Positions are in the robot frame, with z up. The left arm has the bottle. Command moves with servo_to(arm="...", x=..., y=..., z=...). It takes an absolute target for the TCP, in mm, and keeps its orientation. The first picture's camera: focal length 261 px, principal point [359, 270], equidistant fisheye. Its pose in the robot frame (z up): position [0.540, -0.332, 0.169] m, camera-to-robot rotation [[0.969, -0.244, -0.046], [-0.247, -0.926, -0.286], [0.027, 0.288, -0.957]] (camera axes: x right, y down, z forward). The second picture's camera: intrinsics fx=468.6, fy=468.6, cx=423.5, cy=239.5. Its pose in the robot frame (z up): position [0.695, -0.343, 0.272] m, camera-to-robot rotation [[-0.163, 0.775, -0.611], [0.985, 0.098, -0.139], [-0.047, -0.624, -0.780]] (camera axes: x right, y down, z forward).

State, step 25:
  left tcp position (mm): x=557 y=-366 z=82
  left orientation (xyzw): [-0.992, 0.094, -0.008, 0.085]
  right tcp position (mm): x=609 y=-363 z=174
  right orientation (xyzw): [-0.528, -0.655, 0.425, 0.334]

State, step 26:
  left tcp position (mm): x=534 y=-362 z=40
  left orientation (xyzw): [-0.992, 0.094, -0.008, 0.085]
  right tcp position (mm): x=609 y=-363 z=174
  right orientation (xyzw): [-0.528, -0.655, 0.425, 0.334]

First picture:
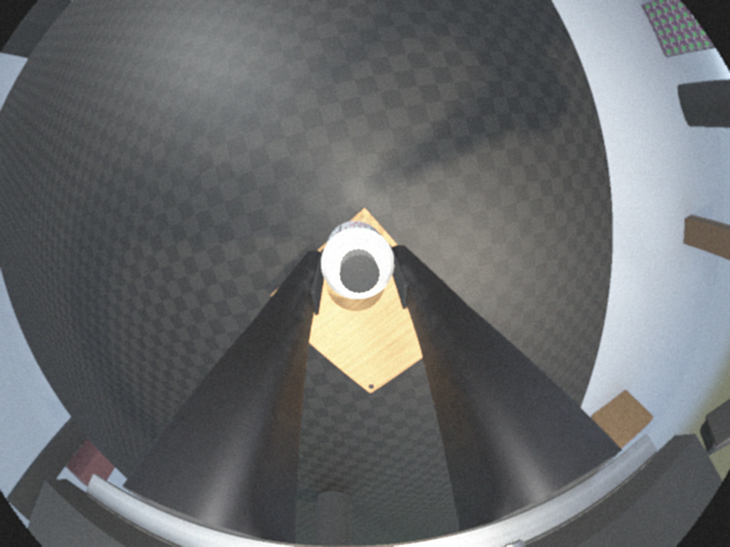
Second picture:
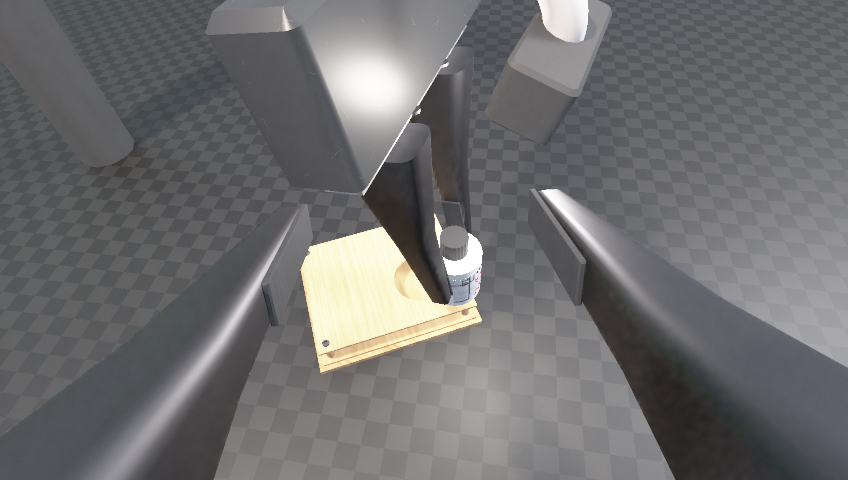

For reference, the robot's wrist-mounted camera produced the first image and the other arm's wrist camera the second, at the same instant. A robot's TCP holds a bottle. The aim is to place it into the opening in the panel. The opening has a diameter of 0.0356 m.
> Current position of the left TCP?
x=534 y=-362 z=40
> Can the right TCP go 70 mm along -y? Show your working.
Now at x=609 y=-363 z=174
Move by x=0 y=-70 z=0
x: 609 + 0 = 609
y: -363 - 70 = -433
z: 174 + 0 = 174
Final answer: servo_to(arm="right", x=609, y=-433, z=174)
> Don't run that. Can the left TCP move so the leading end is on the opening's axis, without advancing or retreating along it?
servo_to(arm="left", x=528, y=-384, z=40)
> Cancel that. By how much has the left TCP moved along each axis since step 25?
x=-23 y=4 z=-42
